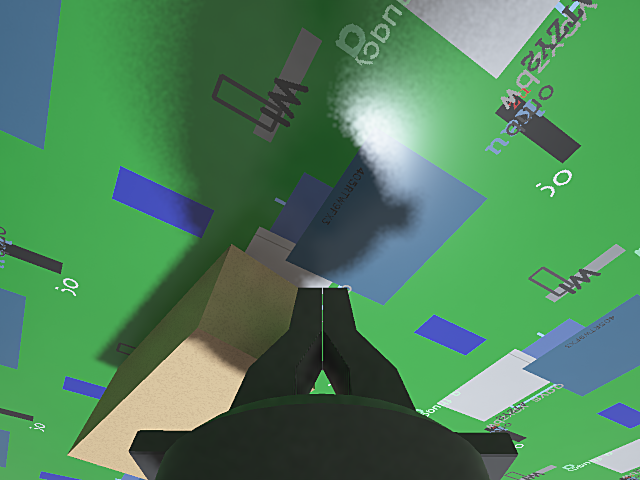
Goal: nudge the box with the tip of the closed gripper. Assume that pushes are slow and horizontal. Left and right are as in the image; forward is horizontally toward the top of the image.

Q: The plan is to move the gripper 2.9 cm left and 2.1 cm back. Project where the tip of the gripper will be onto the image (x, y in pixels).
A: [257, 340]

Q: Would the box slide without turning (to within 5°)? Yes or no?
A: Yes
